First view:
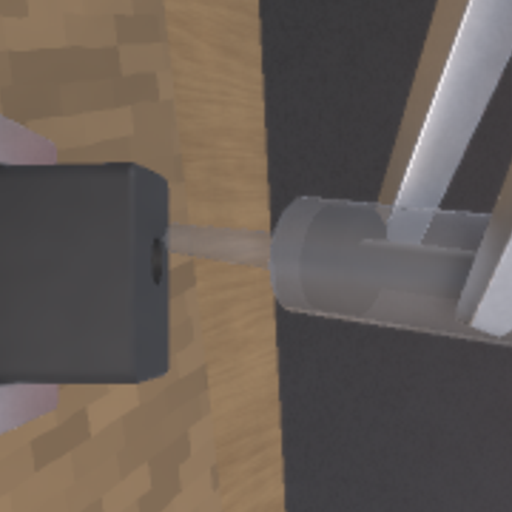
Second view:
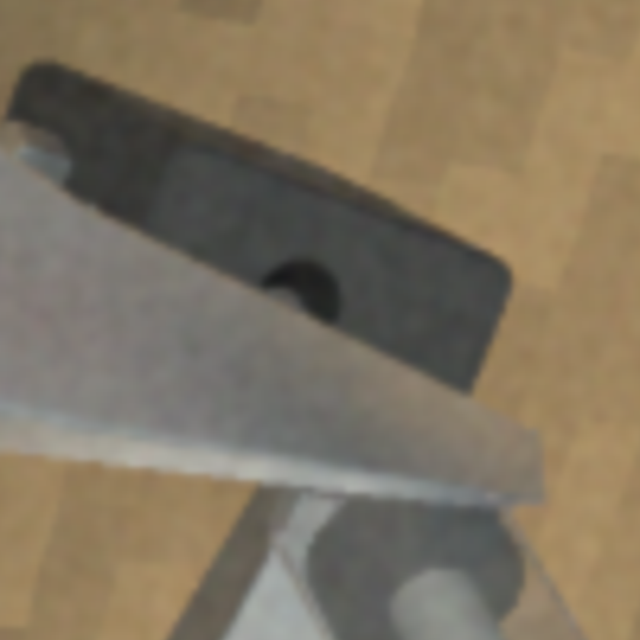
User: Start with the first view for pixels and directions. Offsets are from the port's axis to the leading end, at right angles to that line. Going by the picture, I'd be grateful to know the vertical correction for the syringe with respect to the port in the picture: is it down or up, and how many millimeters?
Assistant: Down, 3.6 mm
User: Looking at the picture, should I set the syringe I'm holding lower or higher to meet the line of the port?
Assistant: lower
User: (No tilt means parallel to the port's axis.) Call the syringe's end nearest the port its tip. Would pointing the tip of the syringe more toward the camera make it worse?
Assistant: No
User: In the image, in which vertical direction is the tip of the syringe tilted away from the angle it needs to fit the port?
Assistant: Up
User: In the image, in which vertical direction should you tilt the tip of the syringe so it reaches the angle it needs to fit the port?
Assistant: Down
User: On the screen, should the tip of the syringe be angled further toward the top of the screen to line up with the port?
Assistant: No
